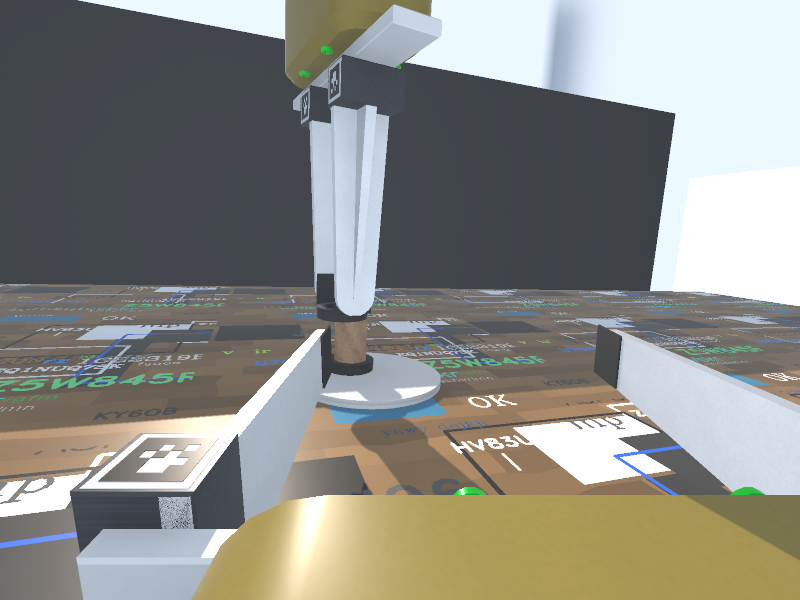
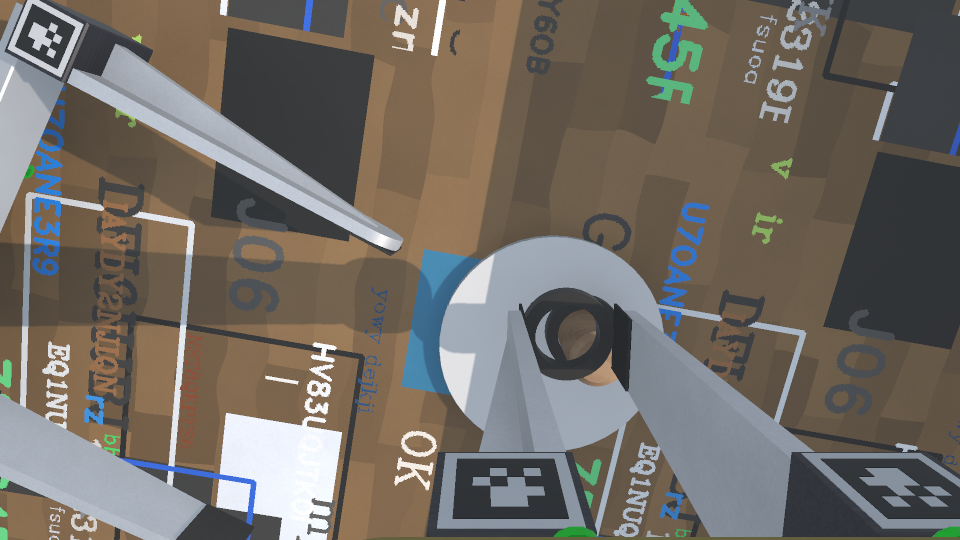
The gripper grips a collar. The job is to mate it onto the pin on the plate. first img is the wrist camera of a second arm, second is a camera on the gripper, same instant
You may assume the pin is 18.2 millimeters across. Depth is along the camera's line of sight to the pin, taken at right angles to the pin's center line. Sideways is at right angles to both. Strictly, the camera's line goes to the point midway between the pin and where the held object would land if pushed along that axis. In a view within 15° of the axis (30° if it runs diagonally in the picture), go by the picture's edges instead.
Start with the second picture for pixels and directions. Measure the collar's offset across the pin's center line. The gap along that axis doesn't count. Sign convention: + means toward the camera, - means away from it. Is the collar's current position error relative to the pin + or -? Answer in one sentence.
The error is +.

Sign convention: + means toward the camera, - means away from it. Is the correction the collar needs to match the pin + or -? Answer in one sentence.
The correction is -.
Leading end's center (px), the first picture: (341, 317)
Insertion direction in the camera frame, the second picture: [0.00, -0.20, 0.98]
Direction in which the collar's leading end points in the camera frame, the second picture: [0.00, -0.20, 0.98]
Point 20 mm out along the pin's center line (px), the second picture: (614, 387)
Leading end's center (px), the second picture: (564, 330)
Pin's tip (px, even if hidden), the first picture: (351, 314)
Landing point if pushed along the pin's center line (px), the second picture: (564, 329)
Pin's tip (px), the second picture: (599, 361)
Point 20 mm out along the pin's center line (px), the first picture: (352, 279)
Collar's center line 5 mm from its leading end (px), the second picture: (567, 336)
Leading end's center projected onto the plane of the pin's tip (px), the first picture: (341, 319)
